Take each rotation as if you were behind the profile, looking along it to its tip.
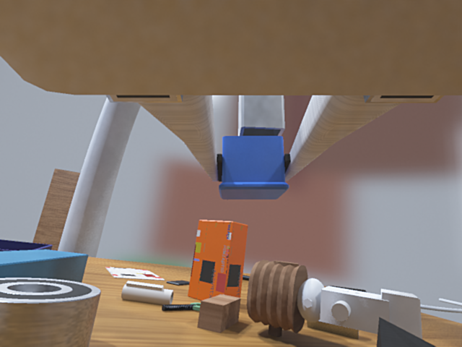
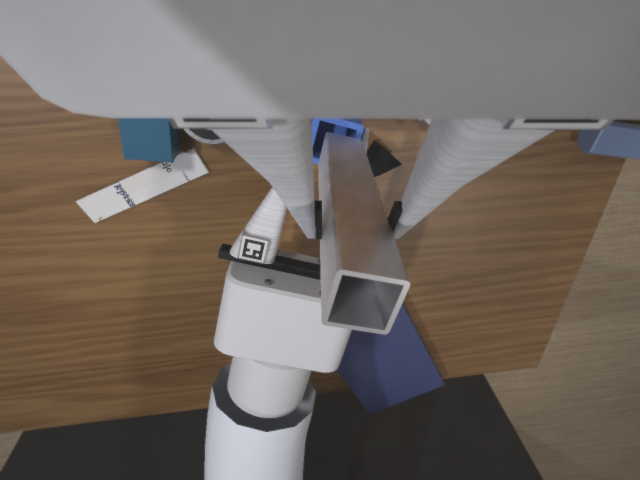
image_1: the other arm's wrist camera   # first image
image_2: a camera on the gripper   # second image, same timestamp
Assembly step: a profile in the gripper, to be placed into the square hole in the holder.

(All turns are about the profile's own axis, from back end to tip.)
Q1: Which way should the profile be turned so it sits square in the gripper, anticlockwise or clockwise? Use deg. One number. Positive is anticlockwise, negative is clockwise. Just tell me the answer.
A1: +12.7
